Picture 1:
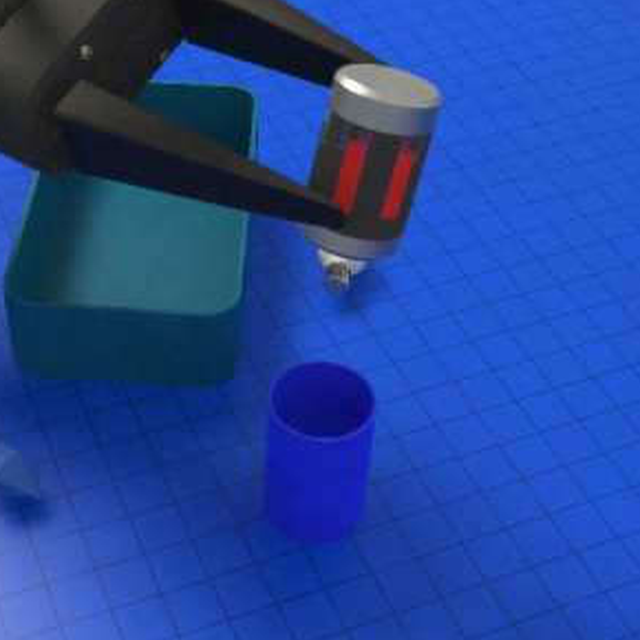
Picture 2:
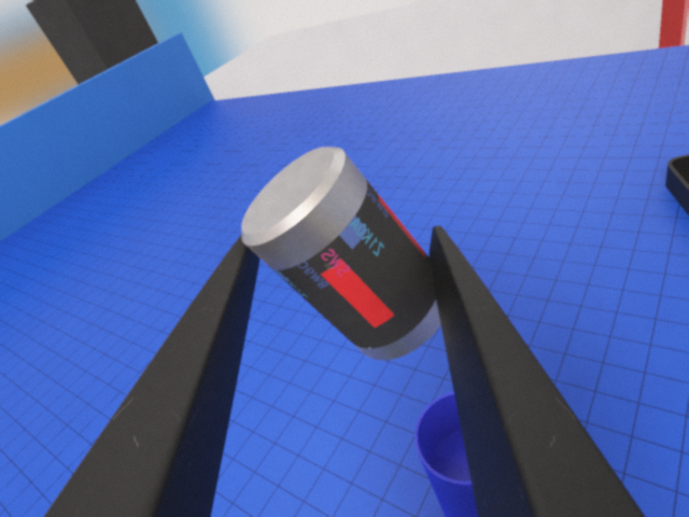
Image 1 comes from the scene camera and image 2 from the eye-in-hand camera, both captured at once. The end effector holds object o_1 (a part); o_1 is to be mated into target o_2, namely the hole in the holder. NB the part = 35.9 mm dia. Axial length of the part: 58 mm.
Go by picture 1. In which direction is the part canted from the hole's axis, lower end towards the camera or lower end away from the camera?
towards
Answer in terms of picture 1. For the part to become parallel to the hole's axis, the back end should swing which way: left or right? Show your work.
Lower end at (347, 239)
50 mm back along its center line: (384, 103)
If it were straight, that would be at (358, 119)
The difference has a component of 24.5 px right
At about 3.12 px/mm, that's 24.5 / 3.12 = 7.9 mm
Its back end leans asin(7.9 / 50) = 9° that way, so its lower end points left
Answer: left
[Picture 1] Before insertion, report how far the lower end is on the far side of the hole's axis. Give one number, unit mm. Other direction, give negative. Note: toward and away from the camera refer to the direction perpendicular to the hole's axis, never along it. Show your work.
Picture 1: lower end at (347, 239), hole at (322, 399)
Picture 2: lower end at (404, 315), hole at (464, 433)
Let g be the gap along the axis, d the offset away from picture 1's camera, and s the offset to the right in picture 1
s ≈ 3.5 mm
In picture 1 it looks 55.7 mm out along the axis: 0.68 g + 0.73 d = 55.7
In picture 2 it looks -7.4 mm across the axis (right is positive): -0.91 d - 0.41 s = -7.4
Solving: g = 74.9 mm, d = 6.6 mm
Answer: 6.6
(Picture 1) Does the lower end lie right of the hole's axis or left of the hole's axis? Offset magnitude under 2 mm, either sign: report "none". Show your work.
Lower end at (347, 239), hole at (322, 399)
Gap along the axis ≈ 74.7 mm
Pushed straight in, it lands at (332, 388)
Its miss has a component of 9.1 px right
Scale that way ≈ 2.61 px/mm
Offset = 9.1 / 2.61 = 3.5 mm
Answer: right
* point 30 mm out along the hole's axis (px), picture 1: (327, 343)
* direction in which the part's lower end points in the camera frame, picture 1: [-0.20, 0.86, 0.47]
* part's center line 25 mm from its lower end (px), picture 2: (358, 266)
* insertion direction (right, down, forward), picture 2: [0.31, 0.75, 0.58]
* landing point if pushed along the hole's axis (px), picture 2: (446, 436)
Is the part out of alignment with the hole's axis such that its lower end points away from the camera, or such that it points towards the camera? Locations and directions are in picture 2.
towards
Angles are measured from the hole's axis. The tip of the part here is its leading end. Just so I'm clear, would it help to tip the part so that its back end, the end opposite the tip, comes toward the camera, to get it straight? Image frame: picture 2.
Yes
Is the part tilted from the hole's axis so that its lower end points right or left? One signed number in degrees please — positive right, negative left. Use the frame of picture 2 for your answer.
19
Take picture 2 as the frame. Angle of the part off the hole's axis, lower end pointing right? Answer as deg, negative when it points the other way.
19
